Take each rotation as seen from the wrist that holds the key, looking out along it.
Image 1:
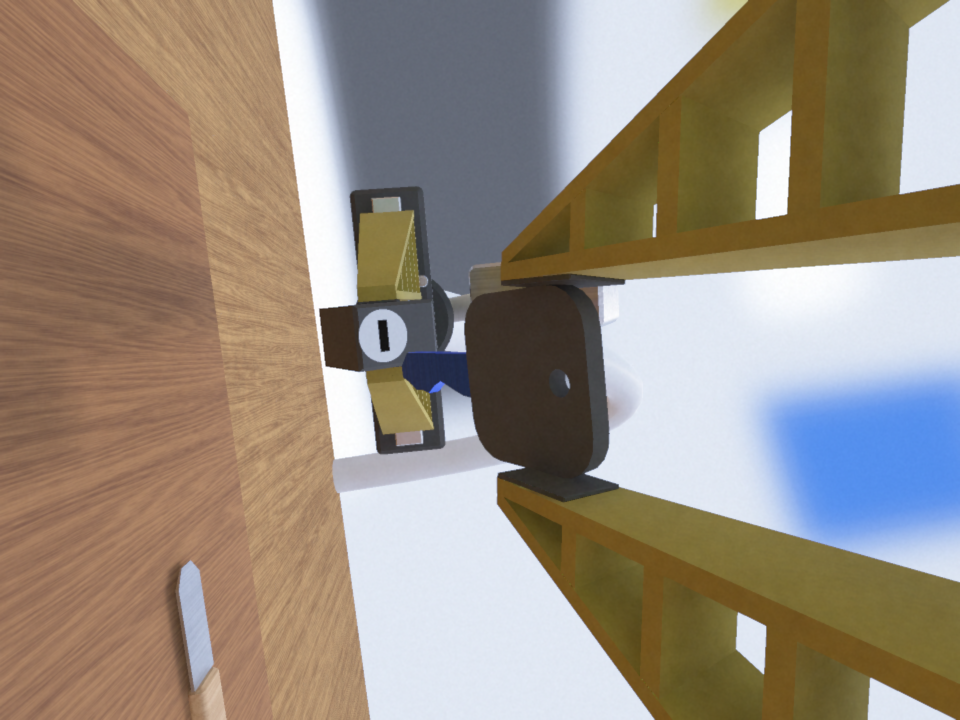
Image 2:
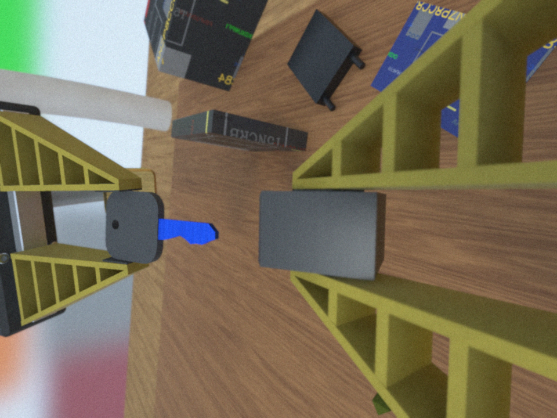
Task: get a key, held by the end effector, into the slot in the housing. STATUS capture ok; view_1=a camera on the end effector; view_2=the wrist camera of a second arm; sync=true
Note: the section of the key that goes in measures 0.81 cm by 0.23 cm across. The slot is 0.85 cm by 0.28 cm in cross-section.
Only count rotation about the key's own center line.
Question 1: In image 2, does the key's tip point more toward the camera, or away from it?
Toward

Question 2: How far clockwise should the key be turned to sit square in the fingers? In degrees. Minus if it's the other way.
+7

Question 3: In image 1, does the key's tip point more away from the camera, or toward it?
Away
